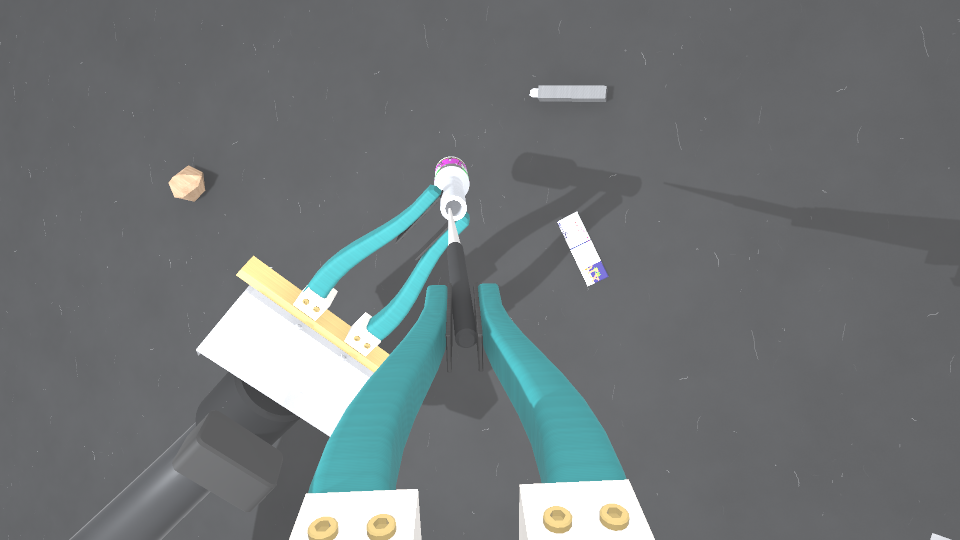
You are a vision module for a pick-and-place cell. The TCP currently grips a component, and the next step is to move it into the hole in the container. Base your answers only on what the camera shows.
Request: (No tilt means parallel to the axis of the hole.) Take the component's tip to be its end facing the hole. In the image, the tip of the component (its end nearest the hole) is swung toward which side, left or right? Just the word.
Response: left
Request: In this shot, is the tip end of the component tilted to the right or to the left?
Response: It's tilted to the left.
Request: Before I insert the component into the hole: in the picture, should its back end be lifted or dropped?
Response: Lifted
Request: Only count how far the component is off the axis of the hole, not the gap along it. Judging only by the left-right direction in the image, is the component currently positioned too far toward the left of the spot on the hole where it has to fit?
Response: Yes
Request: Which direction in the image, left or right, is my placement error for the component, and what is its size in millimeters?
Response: Left, 2.2 mm
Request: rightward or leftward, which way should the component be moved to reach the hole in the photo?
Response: rightward
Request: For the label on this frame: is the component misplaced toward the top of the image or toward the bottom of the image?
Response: Top
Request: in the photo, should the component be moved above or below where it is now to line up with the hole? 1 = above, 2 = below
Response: 2
